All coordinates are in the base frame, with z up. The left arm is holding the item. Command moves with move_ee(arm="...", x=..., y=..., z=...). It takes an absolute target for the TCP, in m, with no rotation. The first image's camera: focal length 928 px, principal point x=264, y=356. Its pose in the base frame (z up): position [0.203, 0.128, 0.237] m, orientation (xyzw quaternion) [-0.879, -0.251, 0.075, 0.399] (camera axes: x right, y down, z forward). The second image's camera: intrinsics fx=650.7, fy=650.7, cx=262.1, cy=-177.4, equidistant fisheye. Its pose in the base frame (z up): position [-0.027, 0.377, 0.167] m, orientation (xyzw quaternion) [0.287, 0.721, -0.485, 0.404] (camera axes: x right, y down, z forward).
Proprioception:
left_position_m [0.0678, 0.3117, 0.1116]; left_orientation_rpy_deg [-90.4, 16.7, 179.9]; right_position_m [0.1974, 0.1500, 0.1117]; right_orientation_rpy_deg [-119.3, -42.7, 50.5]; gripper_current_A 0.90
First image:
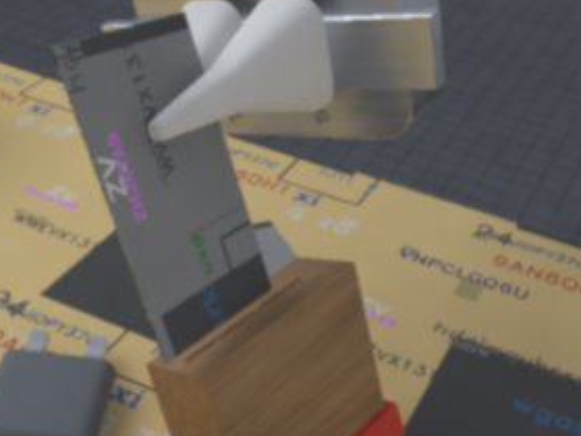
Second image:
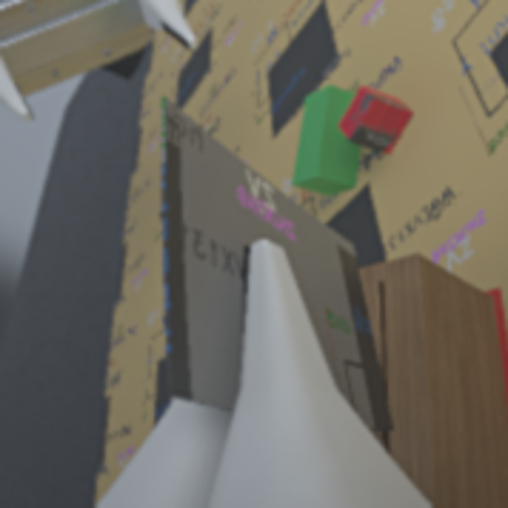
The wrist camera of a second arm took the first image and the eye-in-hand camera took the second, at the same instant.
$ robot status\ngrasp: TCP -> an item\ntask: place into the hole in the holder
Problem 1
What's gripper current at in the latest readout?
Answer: 0.90 A
